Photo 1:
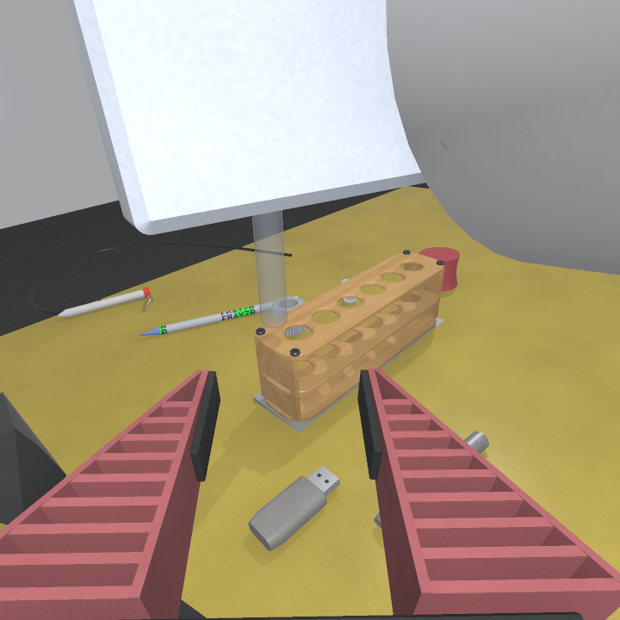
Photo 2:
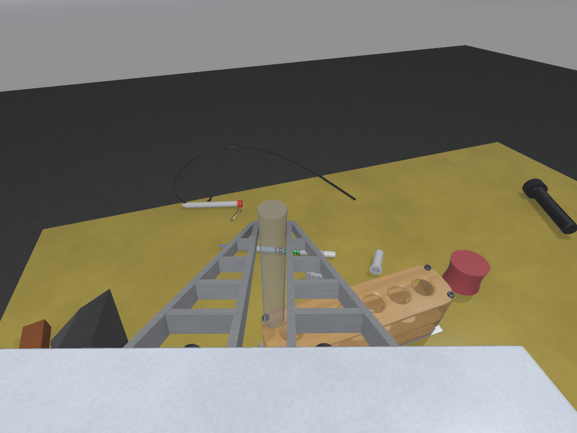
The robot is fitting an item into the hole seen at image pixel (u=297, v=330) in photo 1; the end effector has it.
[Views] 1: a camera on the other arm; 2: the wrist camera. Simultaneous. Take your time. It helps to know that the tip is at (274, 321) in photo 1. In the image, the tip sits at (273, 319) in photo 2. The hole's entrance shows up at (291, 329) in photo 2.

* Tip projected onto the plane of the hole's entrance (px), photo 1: (275, 334)
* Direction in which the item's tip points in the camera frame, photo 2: [-0.02, 0.74, 0.67]
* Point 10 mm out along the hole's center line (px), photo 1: (297, 316)
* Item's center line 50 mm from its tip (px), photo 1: (268, 238)
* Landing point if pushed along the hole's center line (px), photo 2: (274, 325)
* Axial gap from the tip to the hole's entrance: 9.1 mm
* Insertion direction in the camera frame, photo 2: [0.00, 0.74, 0.67]
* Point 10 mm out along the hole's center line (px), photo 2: (291, 322)
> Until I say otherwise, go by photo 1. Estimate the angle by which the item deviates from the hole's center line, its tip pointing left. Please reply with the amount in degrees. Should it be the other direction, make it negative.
+1
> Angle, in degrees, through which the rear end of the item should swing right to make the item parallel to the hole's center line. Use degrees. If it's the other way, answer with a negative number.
-1
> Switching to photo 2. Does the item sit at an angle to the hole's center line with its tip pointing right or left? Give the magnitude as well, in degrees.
Left, 1°
